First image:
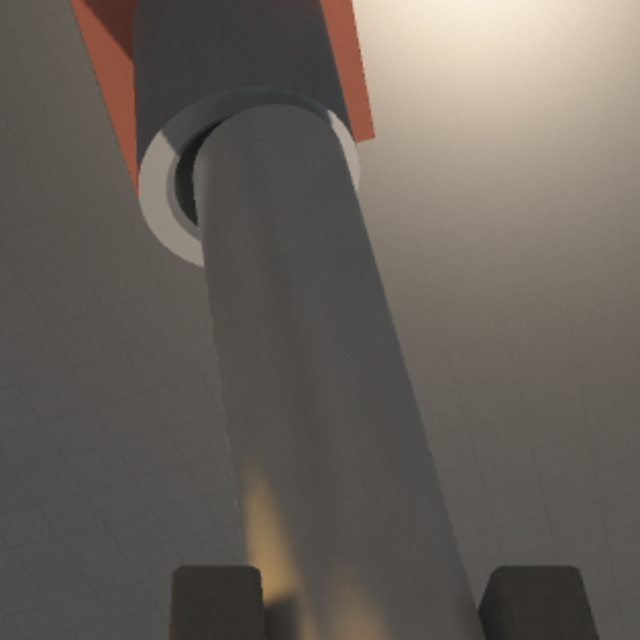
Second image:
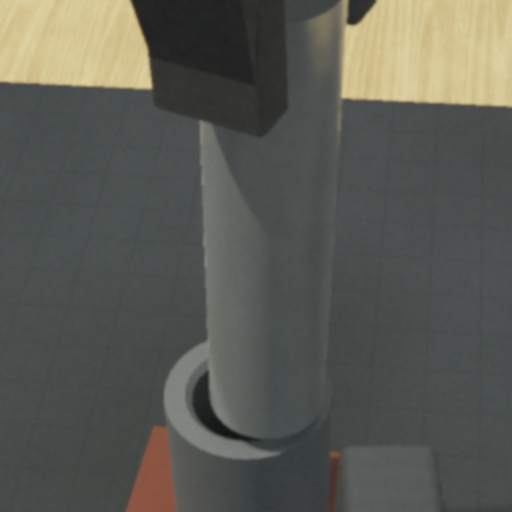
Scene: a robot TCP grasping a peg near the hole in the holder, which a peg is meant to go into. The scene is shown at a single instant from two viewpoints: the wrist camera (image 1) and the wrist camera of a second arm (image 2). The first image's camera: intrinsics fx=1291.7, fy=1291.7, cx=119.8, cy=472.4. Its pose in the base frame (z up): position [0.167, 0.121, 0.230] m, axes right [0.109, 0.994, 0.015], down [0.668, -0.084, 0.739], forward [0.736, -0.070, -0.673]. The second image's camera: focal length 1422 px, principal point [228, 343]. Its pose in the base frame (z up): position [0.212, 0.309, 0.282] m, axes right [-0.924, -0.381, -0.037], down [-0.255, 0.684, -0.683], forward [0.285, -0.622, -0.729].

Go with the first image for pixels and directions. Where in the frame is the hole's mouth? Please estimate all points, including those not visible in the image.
[248, 185]
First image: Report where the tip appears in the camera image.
[268, 173]
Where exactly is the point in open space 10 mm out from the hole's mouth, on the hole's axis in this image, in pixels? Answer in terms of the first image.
[253, 223]
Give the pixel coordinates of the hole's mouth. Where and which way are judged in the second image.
[247, 393]
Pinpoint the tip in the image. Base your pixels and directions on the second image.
[267, 393]
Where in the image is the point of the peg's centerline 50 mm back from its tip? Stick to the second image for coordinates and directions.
[269, 215]
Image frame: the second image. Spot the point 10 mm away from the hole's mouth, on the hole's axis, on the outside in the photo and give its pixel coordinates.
[246, 360]
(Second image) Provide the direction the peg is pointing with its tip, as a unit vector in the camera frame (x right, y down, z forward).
[0.01, 0.66, 0.75]
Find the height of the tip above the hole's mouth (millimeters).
5 mm
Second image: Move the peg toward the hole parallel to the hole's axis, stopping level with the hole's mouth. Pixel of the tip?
[267, 409]
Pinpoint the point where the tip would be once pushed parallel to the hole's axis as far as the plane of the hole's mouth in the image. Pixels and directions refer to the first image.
[265, 153]
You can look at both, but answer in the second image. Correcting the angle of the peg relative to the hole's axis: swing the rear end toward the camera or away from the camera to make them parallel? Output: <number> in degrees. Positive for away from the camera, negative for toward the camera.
2
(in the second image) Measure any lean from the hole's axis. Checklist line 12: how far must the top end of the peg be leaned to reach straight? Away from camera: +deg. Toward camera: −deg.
2°
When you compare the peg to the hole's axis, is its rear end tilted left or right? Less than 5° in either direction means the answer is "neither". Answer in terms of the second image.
neither
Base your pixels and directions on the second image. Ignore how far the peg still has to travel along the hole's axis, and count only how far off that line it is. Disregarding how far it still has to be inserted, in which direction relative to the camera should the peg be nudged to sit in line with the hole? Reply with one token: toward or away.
away
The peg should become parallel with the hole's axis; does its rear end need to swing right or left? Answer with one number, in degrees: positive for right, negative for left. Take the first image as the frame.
-2
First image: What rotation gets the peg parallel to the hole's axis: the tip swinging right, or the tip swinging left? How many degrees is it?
right, 2°
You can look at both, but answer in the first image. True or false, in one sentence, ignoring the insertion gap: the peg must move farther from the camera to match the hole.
True, it must move farther from the camera.
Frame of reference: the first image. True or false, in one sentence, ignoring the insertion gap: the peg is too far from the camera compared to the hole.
False, it is not too far from the camera.
